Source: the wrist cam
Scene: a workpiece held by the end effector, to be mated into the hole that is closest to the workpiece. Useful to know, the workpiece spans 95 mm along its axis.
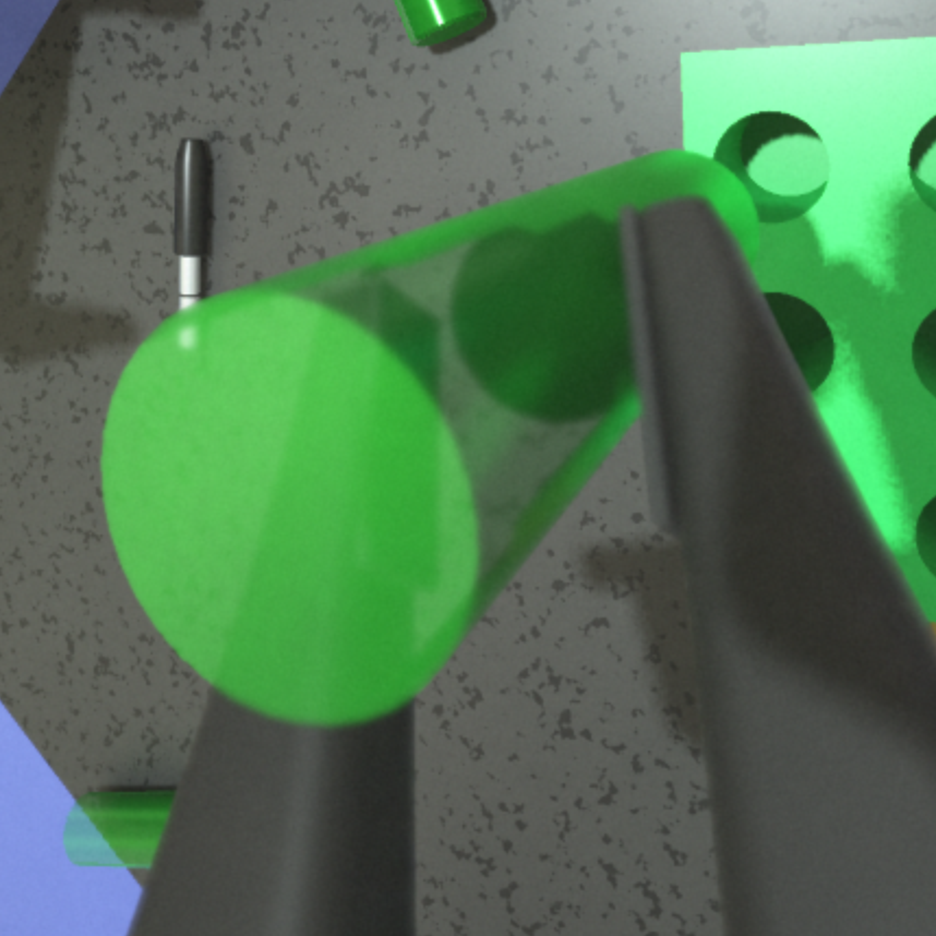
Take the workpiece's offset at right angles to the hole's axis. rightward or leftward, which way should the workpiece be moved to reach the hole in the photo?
rightward
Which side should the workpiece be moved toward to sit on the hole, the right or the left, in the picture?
right
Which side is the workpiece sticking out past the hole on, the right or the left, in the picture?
left
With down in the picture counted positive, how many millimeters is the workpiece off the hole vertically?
0.9 mm
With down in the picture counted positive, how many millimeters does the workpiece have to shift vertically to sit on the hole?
-0.9 mm
